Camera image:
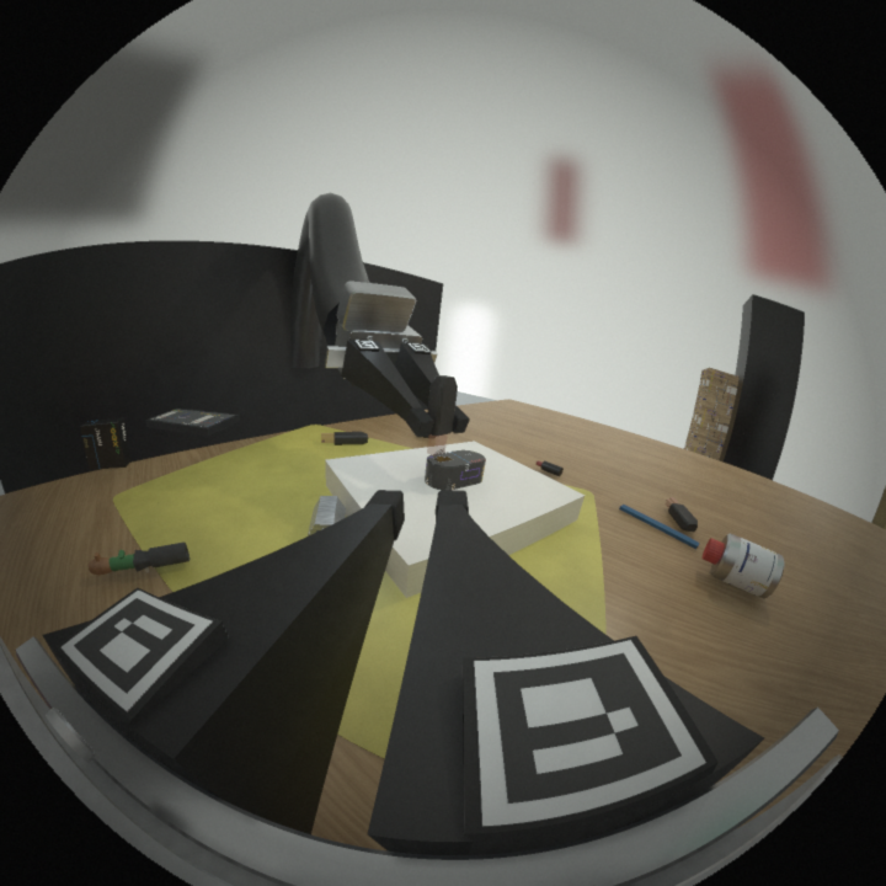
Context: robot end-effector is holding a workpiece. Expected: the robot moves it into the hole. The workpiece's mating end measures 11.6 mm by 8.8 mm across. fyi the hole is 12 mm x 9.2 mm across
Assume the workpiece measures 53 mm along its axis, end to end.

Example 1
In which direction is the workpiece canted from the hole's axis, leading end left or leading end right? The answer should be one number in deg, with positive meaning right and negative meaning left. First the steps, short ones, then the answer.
Leading end at (436, 453)
50 mm back along its center line: (445, 381)
If it were straight, that would be at (443, 380)
The difference has a component of 1.2 px right
At about 1.55 px/mm, that's 1.2 / 1.55 = 0.8 mm
Its tail end leans asin(0.8 / 50) = 1° that way, so its leading end points left
Final answer: -1

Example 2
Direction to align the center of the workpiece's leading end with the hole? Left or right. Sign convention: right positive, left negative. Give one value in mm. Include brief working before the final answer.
Leading end at (436, 453), hole at (443, 459)
Gap along the axis ≈ 4.7 mm
Pushed straight in, it lands at (435, 459)
Its miss has a component of 8.2 px left
Scale that way ≈ 1.44 px/mm
Offset = 8.2 / 1.44 = 5.7 mm
Final answer: 5.7

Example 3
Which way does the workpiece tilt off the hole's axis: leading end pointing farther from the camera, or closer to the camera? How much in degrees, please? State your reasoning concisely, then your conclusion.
If it were straight, the workpiece would be seen about 70° from end-on
It's seen about 70° from end-on
Its tail end leans 70 - 70 = 0°
Final answer: 0°

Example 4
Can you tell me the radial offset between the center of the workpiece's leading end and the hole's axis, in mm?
6.2 mm
